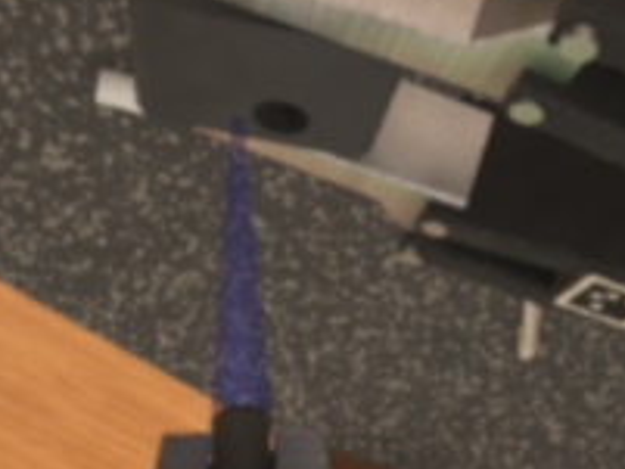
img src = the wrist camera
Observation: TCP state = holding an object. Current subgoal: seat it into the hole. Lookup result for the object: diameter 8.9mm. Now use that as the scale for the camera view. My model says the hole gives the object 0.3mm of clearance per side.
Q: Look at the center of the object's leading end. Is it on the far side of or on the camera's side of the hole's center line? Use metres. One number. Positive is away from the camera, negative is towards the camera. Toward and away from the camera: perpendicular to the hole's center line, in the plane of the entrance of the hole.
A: -0.0033
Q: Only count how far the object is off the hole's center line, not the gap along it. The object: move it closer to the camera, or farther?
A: Farther
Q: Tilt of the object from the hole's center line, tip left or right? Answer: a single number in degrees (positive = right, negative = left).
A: -11
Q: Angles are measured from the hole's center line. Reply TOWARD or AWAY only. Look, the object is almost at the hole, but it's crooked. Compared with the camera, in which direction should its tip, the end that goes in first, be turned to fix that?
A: TOWARD
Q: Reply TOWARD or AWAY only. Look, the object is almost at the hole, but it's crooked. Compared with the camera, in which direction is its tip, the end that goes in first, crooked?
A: AWAY
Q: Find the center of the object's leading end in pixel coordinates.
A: [237, 120]
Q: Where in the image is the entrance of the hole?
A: [280, 118]
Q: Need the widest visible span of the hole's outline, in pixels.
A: 59 px
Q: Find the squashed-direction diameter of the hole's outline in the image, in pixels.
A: 32 px
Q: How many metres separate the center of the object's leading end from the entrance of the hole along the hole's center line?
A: 0.0036 m
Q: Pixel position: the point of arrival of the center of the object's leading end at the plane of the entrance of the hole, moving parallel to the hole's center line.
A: [242, 98]
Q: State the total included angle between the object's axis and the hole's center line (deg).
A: 12°
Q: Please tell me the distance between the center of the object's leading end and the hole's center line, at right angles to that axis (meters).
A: 0.0073 m
